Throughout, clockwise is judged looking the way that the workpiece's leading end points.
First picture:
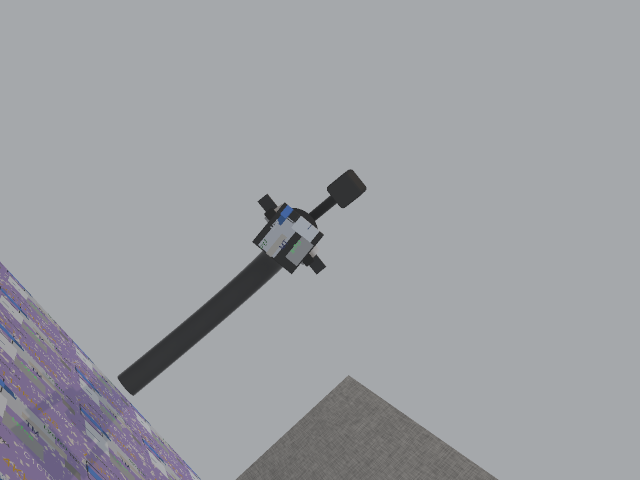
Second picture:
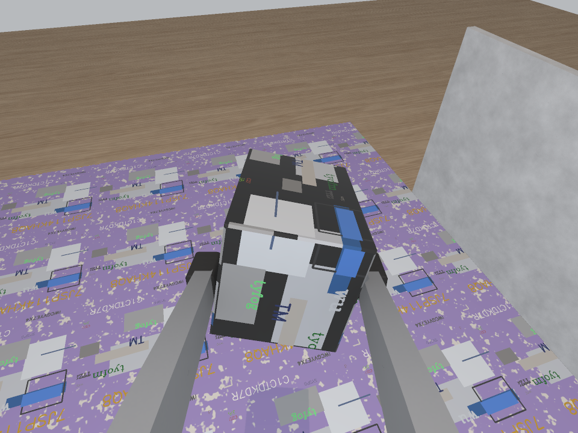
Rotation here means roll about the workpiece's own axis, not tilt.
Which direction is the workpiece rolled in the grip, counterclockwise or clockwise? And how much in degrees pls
clockwise, 12 degrees
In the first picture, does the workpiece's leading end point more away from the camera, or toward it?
toward
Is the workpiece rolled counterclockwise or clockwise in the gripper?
clockwise
